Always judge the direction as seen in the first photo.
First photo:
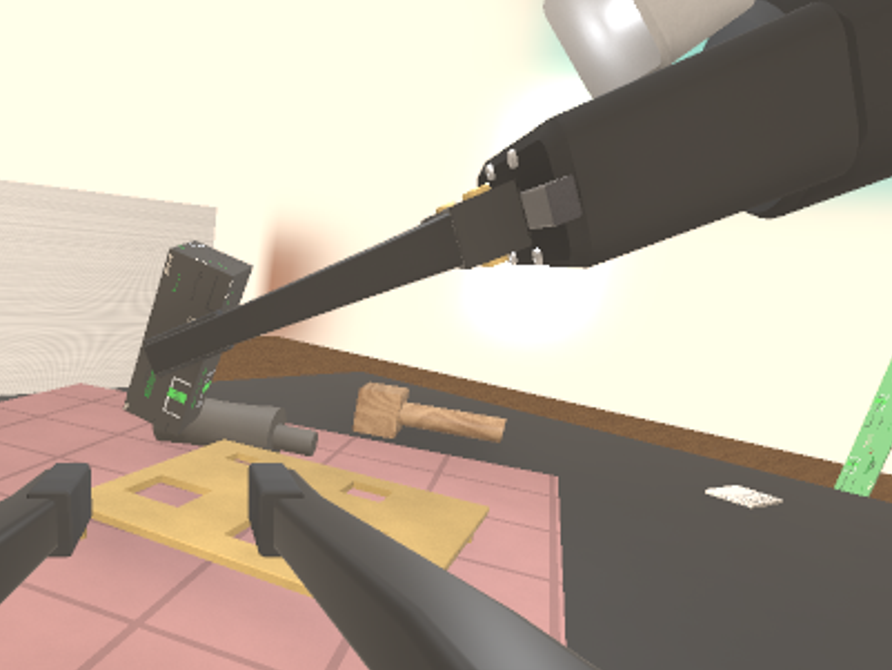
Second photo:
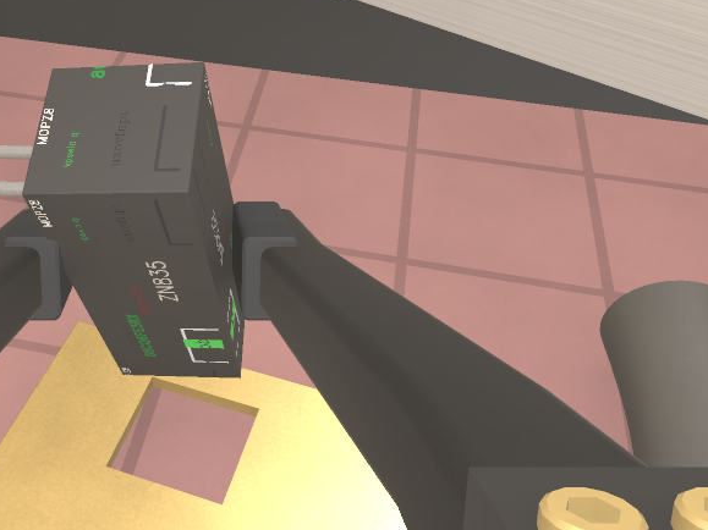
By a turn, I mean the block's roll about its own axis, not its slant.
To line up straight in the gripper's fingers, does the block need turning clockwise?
no
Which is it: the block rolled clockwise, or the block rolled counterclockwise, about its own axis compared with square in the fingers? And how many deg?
clockwise, 6°
